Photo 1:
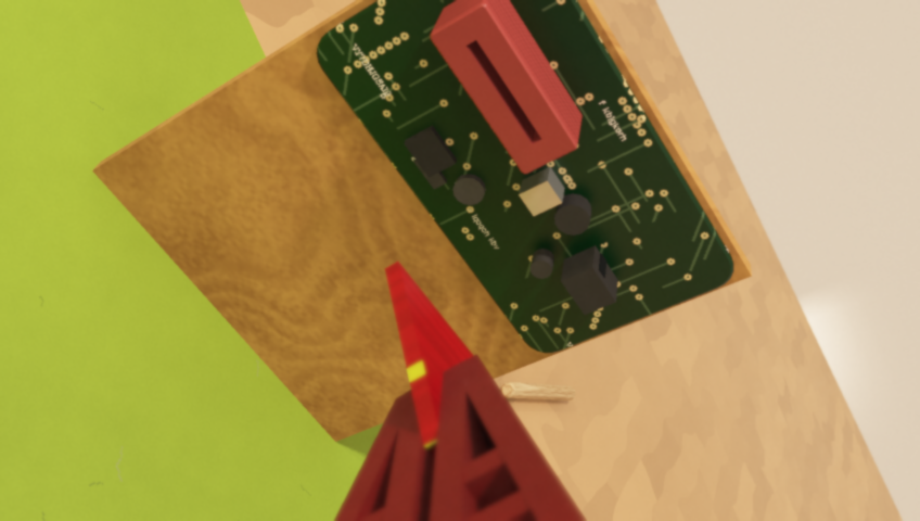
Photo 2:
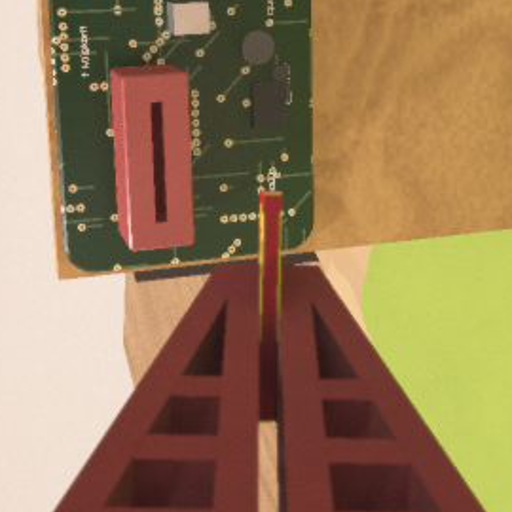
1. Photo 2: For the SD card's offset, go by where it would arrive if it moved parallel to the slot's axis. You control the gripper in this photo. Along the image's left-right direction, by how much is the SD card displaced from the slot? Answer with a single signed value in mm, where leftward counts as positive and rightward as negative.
+0.8 mm
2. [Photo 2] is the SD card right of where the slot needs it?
no
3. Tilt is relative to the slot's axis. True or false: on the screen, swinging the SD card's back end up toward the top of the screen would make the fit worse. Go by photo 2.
True
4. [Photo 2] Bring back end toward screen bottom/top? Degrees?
Toward screen bottom, 13.2°
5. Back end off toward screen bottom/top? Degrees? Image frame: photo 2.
Toward screen top, 13.2°
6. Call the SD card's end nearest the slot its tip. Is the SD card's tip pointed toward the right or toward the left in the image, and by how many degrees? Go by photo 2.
Toward the right, 15.7°
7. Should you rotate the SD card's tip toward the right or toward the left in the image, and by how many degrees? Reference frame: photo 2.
Toward the left, 15.7°
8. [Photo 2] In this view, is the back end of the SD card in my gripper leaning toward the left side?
Yes
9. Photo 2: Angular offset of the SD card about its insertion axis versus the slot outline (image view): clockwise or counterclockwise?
clockwise
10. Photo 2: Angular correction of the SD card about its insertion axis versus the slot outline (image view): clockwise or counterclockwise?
counterclockwise
